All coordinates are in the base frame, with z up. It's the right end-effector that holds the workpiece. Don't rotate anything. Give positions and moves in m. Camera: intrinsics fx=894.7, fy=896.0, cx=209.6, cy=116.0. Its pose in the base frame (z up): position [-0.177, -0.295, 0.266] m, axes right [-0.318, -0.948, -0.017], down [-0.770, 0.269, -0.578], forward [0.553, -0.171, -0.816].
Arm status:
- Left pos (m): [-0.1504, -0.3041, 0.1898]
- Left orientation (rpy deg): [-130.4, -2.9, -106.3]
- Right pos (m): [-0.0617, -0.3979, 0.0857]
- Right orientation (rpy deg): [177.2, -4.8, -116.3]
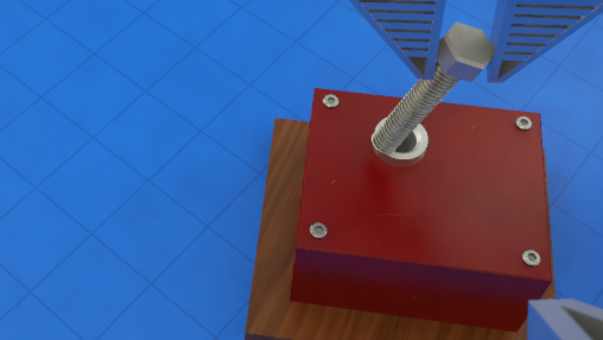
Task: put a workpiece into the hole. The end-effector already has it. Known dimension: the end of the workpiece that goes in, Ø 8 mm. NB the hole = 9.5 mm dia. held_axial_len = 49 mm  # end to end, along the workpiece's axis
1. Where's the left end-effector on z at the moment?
0.1898
